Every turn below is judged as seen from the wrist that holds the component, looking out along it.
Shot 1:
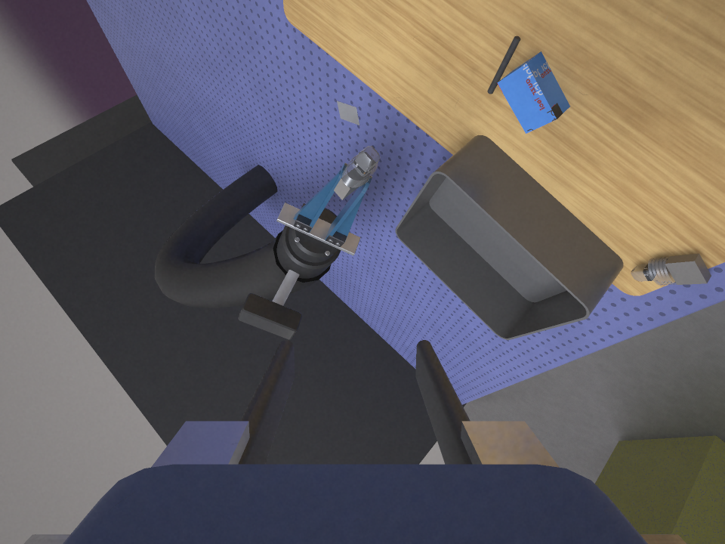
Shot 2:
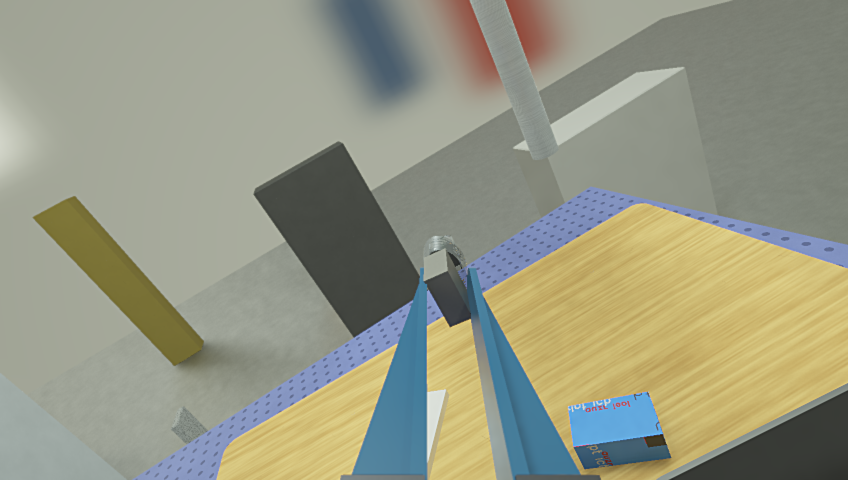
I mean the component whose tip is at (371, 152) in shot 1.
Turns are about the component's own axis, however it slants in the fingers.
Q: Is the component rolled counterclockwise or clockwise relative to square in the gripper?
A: Counterclockwise
